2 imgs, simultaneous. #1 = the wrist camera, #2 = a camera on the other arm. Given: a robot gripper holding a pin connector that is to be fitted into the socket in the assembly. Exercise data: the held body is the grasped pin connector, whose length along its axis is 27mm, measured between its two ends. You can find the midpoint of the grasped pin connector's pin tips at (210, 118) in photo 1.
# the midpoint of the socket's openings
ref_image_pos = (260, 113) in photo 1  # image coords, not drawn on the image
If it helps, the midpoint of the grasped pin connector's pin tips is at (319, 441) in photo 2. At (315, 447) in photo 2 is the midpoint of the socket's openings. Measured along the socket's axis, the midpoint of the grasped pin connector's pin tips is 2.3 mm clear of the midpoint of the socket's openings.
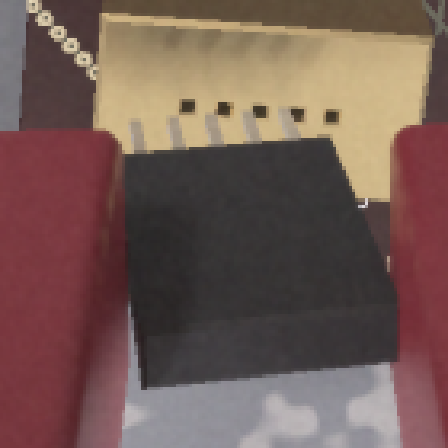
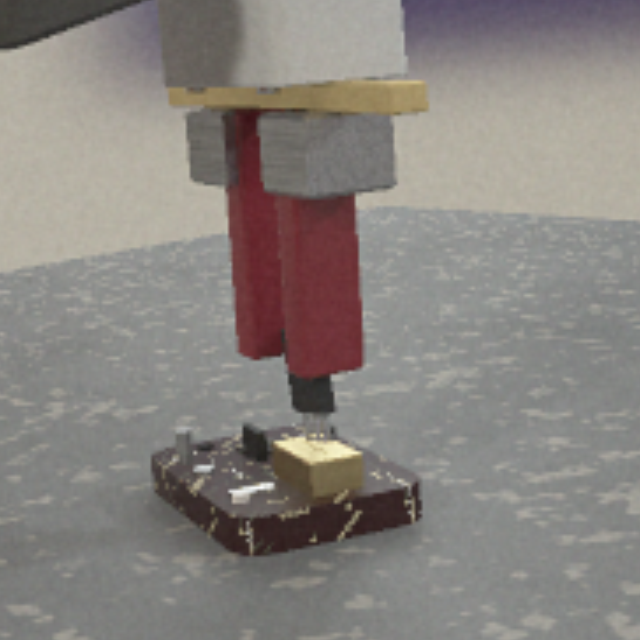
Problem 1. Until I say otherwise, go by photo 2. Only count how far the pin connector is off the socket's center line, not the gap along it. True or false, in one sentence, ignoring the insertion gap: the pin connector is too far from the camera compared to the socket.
False, it is not too far from the camera.
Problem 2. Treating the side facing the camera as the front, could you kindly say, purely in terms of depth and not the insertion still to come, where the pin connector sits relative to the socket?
In front of it
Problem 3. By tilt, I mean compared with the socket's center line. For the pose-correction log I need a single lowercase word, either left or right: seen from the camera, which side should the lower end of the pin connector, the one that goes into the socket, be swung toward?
left
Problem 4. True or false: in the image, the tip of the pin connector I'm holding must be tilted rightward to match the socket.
False
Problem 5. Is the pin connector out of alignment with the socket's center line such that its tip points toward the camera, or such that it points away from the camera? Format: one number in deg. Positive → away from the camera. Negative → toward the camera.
-4.7
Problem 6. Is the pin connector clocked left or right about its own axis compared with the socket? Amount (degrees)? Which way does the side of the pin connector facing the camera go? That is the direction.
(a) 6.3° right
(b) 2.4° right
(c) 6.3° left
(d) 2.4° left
a
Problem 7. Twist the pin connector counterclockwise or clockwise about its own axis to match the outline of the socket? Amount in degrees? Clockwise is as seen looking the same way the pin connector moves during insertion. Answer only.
6.3° clockwise
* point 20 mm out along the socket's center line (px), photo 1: (275, 279)
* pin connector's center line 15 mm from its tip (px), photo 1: (241, 232)
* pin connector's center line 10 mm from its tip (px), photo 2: (312, 399)
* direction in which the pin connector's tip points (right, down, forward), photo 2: [0.18, 0.98, 0.10]
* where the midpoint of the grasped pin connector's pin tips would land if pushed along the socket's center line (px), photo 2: (320, 451)
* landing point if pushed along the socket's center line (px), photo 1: (209, 102)
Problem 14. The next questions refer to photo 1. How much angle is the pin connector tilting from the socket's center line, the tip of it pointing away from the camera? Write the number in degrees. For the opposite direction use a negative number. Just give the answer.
+1.5
